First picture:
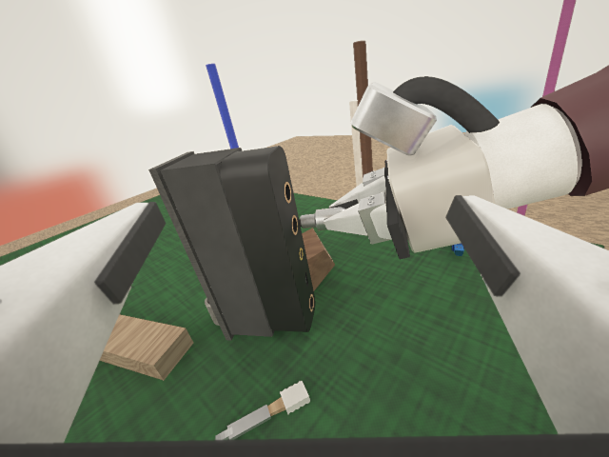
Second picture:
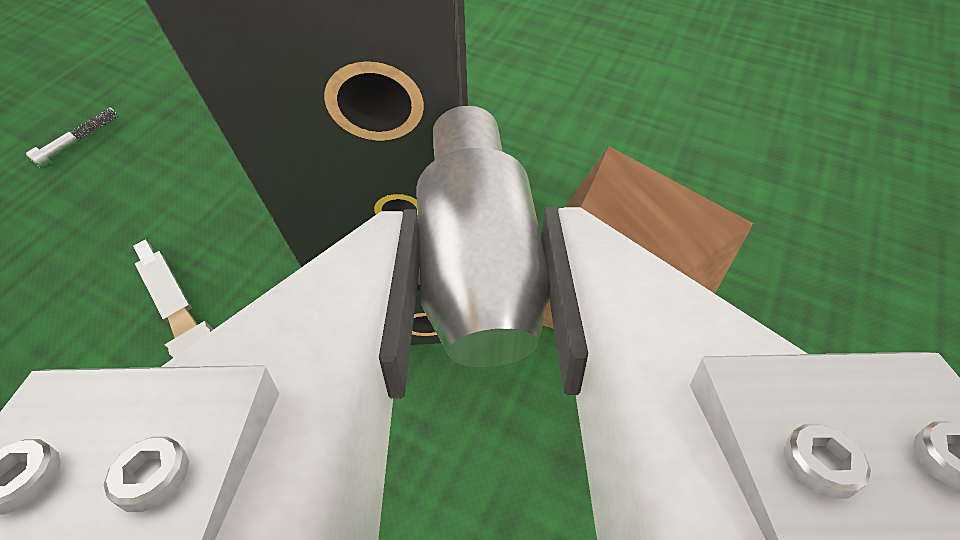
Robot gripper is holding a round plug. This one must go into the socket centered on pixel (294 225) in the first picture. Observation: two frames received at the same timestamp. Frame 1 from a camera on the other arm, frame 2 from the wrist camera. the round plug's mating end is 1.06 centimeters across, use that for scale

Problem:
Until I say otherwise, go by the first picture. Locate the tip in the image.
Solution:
(300,222)

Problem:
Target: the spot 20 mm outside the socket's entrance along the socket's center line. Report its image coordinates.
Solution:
(321,223)

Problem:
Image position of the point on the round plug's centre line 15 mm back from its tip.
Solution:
(318,220)

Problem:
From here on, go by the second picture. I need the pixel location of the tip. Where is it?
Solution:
(464,126)

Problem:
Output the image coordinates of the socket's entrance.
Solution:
(374,104)

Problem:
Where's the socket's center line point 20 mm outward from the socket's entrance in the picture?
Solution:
(365,204)

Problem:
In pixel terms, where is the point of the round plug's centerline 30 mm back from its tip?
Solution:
(484,281)

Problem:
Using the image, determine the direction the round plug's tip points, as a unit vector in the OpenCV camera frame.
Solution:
[-0.10, -0.82, 0.56]

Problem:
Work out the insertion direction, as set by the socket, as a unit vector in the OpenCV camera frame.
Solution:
[-0.05, -0.84, 0.54]

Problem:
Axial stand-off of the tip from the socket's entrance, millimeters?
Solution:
0.4 mm

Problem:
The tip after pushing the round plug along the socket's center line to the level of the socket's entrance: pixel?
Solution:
(464,124)

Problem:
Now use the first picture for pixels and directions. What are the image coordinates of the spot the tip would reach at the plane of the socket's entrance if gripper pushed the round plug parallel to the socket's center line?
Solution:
(300,222)

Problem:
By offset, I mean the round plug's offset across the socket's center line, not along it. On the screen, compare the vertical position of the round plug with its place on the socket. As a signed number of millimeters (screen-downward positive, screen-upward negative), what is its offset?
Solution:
-2.1 mm

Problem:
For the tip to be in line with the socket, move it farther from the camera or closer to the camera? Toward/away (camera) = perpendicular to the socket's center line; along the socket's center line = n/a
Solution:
closer

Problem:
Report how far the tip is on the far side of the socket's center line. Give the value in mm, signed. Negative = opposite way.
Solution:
14.4

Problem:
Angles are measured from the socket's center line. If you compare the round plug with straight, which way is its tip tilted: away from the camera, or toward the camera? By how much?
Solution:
Toward the camera, 2 degrees

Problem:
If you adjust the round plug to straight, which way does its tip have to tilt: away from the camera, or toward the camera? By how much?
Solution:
Away from the camera, 2 degrees

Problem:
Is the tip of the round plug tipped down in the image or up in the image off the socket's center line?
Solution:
down

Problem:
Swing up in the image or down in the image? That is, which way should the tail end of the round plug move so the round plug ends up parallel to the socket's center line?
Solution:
down

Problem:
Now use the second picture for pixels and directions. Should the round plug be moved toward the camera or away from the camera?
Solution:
toward the camera
